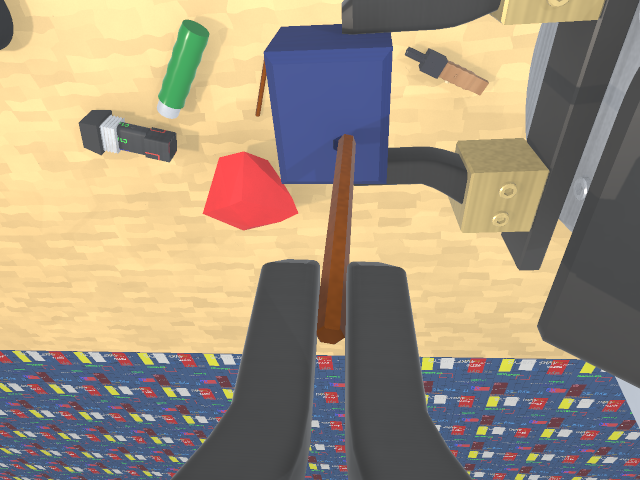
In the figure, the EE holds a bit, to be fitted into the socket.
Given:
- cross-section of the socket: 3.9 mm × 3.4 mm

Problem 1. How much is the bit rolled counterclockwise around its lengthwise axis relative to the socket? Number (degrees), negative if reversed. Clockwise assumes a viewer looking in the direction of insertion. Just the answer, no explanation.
17
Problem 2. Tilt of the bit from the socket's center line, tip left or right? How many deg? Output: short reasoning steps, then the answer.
Tip at [347, 141]
30 mm back along its center line: [338, 240]
If it were straight, that would be at [337, 239]
The difference has a component of 0.4 px right
At about 7.31 px/mm, that's 0.4 / 7.31 = 0.1 mm
Its rear end leans asin(0.1 / 30) = 0° that way
Answer: 0°
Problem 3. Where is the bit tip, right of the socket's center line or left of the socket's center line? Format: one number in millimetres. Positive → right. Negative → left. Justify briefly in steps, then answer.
Tip at [347, 141], socket at [341, 144]
Gap along the axis ≈ 1.5 mm
Pushed straight in, it lands at [347, 137]
Its miss has a component of 5.2 px right
Scale that way ≈ 5.1 px/mm
Offset = 5.2 / 5.1 = 1.0 mm
Answer: 1.0
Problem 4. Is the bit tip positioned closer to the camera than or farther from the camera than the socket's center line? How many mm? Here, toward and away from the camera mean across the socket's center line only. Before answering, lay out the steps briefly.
Tip at [347, 141], socket at [341, 144]
Gap along the axis ≈ 1.5 mm
Pushed straight in, it lands at [347, 137]
Its miss has a component of 7.3 px closer to the camera
Scale that way ≈ 4.71 px/mm
Offset = 7.3 / 4.71 = 1.5 mm
Answer: closer, 1.5 mm
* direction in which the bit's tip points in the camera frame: [0.09, -0.64, 0.77]
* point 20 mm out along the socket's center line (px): [335, 201]
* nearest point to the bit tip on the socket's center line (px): [341, 148]
